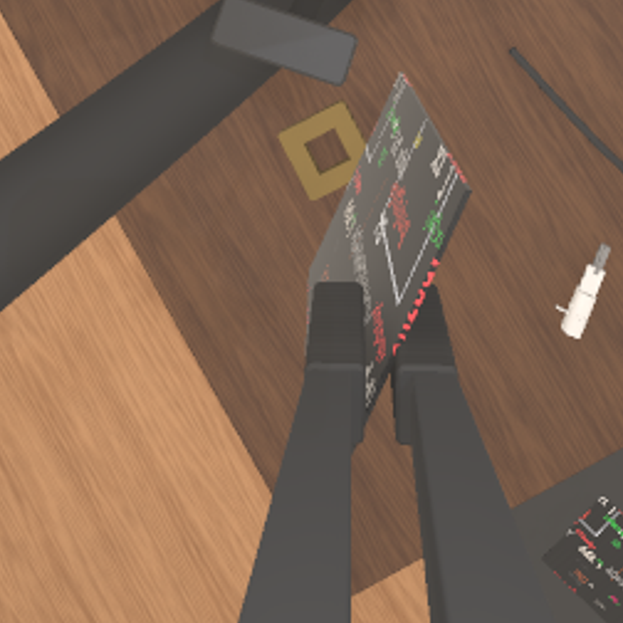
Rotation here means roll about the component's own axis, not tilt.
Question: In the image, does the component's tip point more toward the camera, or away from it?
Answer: away

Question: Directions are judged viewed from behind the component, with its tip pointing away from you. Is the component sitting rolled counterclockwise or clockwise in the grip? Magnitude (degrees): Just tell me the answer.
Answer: clockwise, 24°

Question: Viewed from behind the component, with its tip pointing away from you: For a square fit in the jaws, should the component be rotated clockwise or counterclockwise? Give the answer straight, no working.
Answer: counterclockwise
